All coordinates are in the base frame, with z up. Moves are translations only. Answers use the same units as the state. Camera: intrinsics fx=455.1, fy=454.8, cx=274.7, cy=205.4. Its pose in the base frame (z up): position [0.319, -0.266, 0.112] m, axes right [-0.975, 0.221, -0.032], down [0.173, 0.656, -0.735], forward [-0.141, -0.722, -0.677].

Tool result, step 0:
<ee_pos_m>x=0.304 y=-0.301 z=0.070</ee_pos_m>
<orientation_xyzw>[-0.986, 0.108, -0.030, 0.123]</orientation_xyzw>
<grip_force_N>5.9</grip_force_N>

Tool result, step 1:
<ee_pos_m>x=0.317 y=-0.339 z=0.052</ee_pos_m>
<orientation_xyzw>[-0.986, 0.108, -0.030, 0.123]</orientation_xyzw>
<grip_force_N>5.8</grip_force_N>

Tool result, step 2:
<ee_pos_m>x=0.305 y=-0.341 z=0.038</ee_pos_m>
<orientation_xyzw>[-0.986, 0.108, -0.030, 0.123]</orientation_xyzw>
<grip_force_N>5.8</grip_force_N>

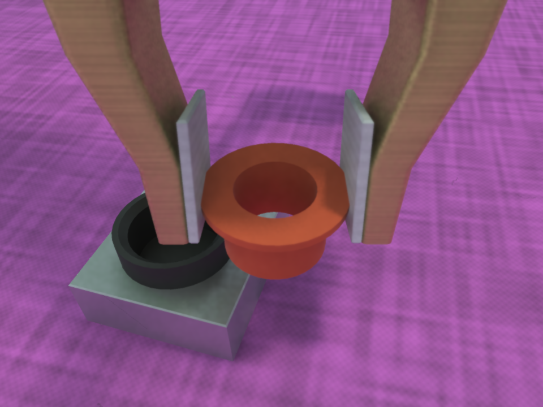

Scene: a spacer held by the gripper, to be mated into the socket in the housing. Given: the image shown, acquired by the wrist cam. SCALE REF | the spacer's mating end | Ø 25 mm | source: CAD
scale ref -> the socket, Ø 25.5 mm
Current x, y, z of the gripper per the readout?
x=0.305 y=-0.341 z=0.038
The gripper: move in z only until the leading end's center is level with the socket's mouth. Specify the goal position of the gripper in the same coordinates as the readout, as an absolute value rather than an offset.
x=0.305 y=-0.341 z=0.034
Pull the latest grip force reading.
5.8 N
